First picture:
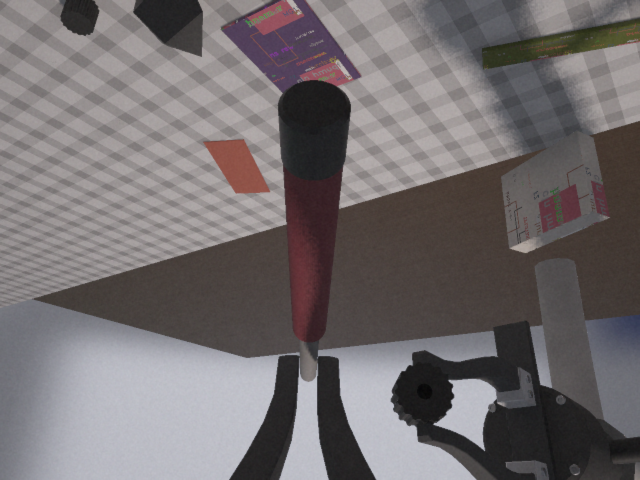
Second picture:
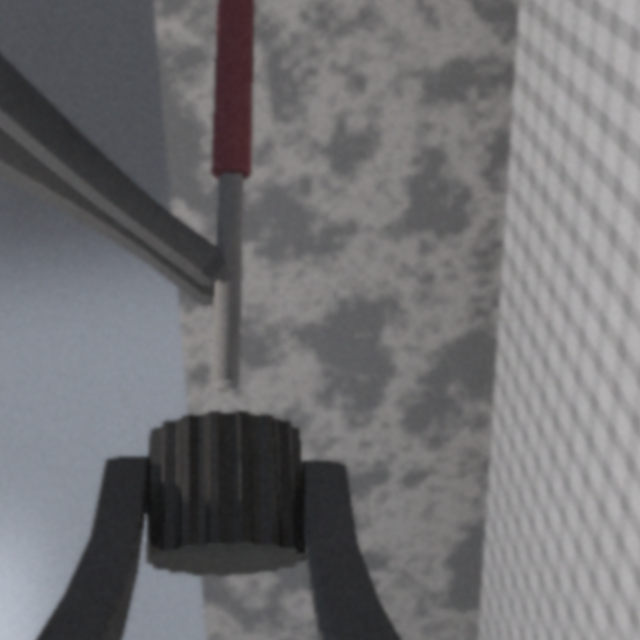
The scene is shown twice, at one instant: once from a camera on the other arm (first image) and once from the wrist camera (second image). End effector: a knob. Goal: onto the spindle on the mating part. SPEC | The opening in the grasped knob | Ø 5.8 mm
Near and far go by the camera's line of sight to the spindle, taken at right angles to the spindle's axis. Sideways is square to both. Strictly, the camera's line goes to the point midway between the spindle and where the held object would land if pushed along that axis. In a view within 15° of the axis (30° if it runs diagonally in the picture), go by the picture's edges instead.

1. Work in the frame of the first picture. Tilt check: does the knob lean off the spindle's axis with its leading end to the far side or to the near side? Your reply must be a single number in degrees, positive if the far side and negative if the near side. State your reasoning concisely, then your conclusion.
Leading end at (424, 391)
10 mm back along its center line: (420, 396)
If it were straight, that would be at (419, 397)
The difference has a component of 1.5 px to the far side
At about 2.49 px/mm, that's 1.5 / 2.49 = 0.6 mm
Its tail end leans asin(0.6 / 10) = 3° that way, so its leading end points to the near side
Answer: -3

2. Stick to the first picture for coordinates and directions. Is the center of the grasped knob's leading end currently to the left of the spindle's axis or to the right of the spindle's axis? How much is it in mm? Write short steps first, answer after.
Leading end at (424, 391), spindle at (308, 374)
Gap along the axis ≈ 20.4 mm
Pushed straight on, it lands at (436, 377)
Its miss has a component of 118.8 px right
Scale that way ≈ 3.0 px/mm
Offset = 118.8 / 3.0 = 39.6 mm
Answer: Right, 39.6 mm
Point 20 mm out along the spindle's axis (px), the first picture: (307, 388)
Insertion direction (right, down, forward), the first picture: [0.03, -0.49, -0.87]
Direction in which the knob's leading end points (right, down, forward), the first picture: [-0.03, -0.46, -0.89]
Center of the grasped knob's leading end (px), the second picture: (224, 435)
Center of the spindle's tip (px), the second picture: (225, 389)
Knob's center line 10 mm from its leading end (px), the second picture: (225, 505)
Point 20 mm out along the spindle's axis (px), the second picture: (222, 496)
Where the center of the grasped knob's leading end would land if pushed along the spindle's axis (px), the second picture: (228, 305)

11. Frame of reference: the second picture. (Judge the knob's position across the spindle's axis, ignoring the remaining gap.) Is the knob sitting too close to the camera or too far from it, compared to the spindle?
Too close
